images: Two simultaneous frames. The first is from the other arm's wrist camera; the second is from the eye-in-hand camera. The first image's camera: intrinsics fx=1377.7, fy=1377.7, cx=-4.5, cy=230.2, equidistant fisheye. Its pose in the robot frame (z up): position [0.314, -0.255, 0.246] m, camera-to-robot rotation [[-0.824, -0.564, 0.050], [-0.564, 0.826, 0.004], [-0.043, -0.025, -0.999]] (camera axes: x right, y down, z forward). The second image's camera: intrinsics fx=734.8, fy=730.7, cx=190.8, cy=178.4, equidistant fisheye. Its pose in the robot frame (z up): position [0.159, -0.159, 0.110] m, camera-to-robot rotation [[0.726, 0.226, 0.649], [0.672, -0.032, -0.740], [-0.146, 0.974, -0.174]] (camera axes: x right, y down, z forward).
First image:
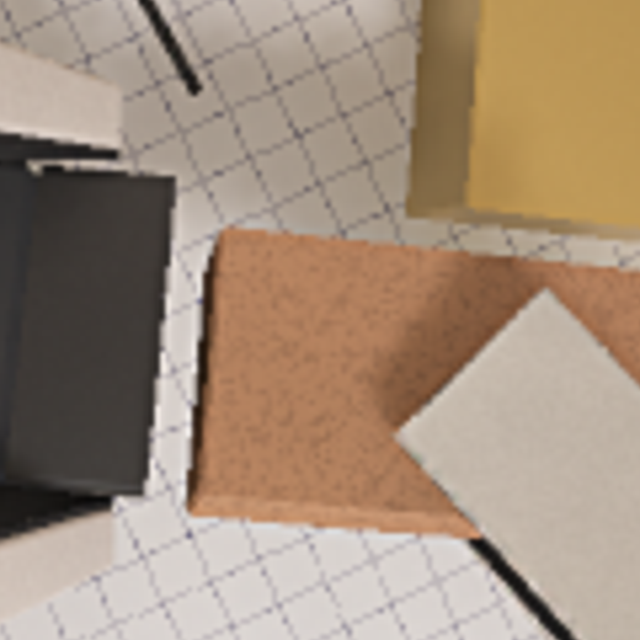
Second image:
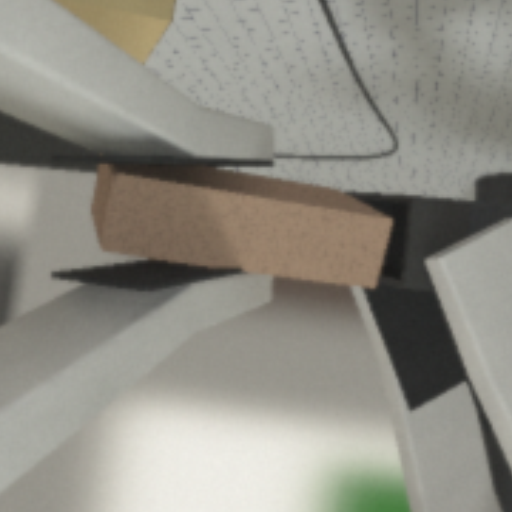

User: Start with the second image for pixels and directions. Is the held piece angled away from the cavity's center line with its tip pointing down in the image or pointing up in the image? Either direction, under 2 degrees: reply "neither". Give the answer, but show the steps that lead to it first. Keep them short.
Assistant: Tip at (356, 235)
50 mm back along its center line: (137, 200)
If it were straight, that would be at (134, 219)
The difference has a component of 19.1 px up in the image
At about 4.86 px/mm, that's 19.1 / 4.86 = 3.9 mm
Its back end leans asin(3.9 / 50) = 4° that way, so its tip points down in the image
Answer: Down

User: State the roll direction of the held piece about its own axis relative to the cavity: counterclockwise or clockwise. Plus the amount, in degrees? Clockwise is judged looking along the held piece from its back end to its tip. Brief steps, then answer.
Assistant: Across its tip, its midline runs from (349, 263) to (364, 206)
Matched to the cavity, that would run from (351, 265) to (361, 205)
So it's rolled about 11° clockwise
Answer: Clockwise, 11 degrees

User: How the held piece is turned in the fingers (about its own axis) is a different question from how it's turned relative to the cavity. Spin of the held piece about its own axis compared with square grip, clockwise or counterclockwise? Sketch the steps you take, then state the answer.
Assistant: Across its tip, its midline runs from (349, 263) to (364, 206)
Square in the fingers, that would run from (351, 265) to (361, 205)
So it's rolled about 11° clockwise
Answer: Clockwise

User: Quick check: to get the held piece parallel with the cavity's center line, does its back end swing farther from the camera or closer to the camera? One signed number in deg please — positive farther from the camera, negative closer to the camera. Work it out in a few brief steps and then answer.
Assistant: If it were straight, the held piece would be seen about 64° from end-on
It's seen about 64° from end-on
Its back end leans 64 - 64 = 0°
Answer: 0

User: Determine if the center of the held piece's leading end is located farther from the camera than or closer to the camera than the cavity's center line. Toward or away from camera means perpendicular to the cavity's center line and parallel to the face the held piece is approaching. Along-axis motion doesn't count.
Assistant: Closer

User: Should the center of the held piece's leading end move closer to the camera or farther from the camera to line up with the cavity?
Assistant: Farther

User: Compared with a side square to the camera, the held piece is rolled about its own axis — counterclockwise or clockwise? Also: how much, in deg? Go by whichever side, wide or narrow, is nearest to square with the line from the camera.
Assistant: Clockwise, 11 degrees
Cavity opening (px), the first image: (160, 343)
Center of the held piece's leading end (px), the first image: (201, 373)
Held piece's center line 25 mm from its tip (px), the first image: (412, 393)
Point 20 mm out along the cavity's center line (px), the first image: (333, 359)
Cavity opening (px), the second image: (370, 235)
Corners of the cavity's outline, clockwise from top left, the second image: (344, 197), (408, 202), (400, 280), (338, 263)
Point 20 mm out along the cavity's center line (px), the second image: (290, 230)
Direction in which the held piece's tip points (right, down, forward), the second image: [0.96, 0.16, 0.22]
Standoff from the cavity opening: 5.0 mm
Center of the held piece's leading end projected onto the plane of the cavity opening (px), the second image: (376, 236)
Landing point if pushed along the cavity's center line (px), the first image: (158, 369)
